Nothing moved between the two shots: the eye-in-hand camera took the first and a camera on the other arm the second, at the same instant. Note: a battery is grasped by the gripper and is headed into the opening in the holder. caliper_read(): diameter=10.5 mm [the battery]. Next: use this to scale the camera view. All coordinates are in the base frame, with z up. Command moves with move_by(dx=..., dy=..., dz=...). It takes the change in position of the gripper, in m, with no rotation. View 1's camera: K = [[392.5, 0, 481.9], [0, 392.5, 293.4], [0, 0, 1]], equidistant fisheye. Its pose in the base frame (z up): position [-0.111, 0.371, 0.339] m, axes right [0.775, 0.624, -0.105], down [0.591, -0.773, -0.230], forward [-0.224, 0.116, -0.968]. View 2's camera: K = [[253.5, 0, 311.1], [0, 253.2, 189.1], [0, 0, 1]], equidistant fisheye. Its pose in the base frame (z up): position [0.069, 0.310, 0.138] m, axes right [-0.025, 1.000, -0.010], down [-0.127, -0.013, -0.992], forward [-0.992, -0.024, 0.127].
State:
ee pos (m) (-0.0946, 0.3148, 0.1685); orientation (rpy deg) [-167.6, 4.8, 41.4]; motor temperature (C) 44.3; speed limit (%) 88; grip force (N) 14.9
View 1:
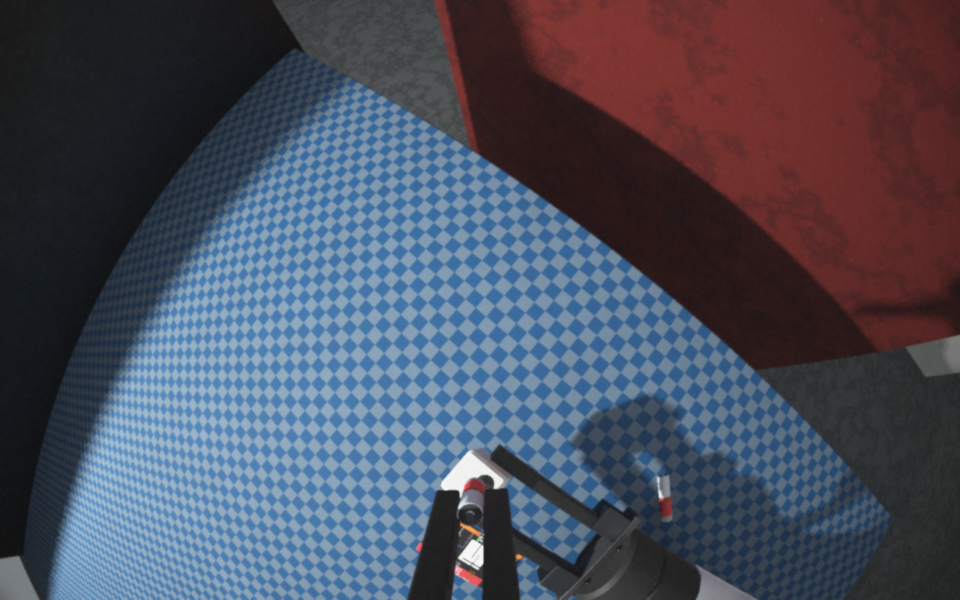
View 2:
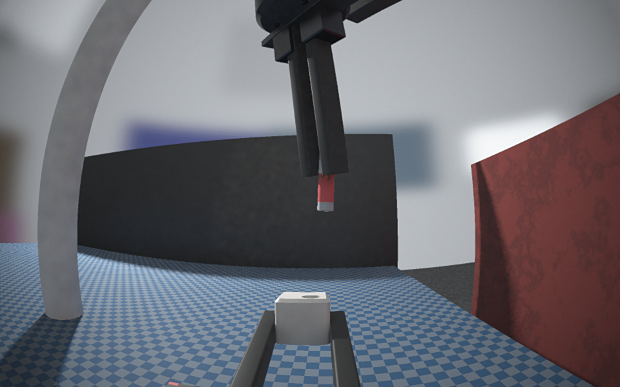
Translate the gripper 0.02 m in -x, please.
move_by(dx=-0.0200, dy=0.0000, dz=0.0000)
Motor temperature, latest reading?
44.3 C
